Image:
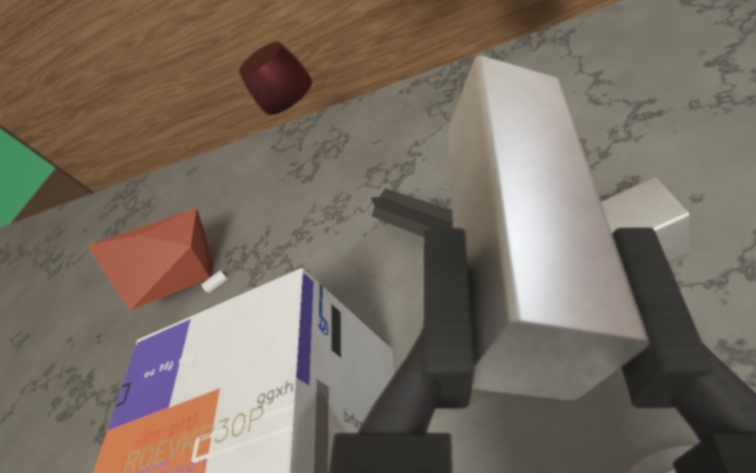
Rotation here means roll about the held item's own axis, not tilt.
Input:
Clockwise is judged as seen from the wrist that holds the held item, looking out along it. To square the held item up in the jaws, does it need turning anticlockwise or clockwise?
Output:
anticlockwise
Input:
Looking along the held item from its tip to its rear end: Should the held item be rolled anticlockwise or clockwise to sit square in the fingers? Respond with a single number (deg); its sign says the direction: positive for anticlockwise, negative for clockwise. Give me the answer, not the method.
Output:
-16
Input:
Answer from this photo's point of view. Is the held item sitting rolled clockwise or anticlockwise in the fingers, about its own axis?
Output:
clockwise
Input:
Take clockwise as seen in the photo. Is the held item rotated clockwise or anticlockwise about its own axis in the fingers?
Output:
clockwise
